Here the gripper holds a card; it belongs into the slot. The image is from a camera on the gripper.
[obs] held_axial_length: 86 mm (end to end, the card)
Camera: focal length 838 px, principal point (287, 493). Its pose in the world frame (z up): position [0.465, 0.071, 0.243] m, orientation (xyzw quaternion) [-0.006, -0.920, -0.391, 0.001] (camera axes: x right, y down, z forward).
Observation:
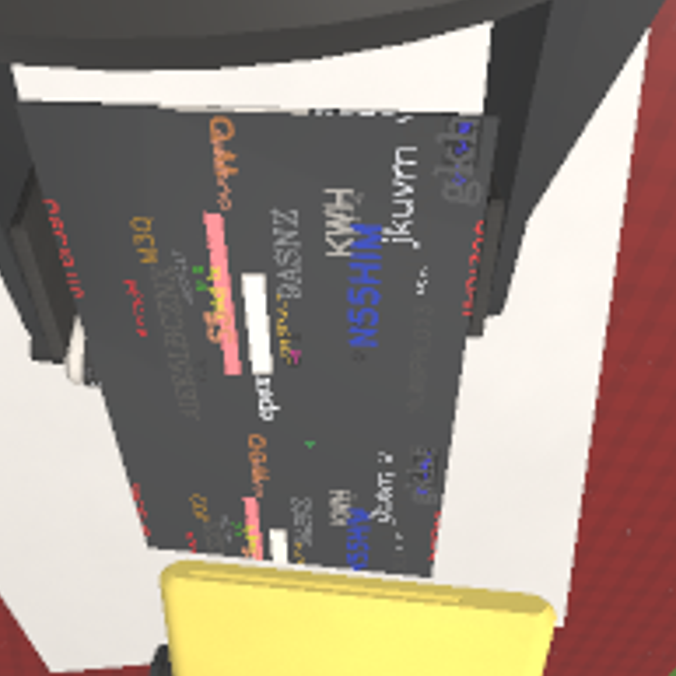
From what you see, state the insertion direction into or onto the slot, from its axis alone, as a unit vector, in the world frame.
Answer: [0.00, 0.99, 0.15]
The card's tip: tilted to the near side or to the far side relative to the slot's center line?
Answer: Far side
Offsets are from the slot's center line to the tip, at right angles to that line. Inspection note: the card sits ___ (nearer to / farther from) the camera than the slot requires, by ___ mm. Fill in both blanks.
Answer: Nearer to, 4 mm
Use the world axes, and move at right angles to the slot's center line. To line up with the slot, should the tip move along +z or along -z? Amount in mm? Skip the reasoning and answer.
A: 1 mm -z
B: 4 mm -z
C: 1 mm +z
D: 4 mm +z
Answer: B
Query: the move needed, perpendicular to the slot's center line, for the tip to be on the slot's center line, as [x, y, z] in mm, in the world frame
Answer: [-7.1, 0.6, -3.8]
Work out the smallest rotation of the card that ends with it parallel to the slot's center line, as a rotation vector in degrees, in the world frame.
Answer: [13, 0, -2]
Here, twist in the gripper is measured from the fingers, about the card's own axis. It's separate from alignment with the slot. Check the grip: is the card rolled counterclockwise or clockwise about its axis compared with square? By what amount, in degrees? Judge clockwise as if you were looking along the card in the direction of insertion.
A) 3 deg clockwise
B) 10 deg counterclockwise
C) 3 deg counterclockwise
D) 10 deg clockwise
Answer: D
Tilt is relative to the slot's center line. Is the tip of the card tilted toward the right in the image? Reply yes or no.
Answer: yes
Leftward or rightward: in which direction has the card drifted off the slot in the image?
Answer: Leftward
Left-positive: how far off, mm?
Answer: 7 mm
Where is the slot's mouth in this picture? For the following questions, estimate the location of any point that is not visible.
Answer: (323, 585)
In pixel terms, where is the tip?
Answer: (286, 561)
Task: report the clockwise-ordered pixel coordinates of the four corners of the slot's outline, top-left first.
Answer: (195, 570), (457, 596), (457, 601), (193, 575)
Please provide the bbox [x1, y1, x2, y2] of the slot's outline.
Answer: [193, 570, 457, 601]
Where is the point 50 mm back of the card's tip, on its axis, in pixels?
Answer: (269, 358)
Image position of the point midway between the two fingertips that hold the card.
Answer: (266, 312)
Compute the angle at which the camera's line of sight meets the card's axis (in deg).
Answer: 35 deg
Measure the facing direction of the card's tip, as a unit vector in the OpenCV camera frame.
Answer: [0.05, 0.64, 0.77]
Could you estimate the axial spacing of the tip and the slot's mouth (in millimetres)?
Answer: 10 mm
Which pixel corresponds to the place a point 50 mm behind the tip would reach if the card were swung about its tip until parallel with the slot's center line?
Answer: (282, 316)
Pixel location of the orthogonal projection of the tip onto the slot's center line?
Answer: (323, 547)
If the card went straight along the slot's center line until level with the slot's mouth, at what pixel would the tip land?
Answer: (287, 599)
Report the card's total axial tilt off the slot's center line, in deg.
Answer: 13 deg
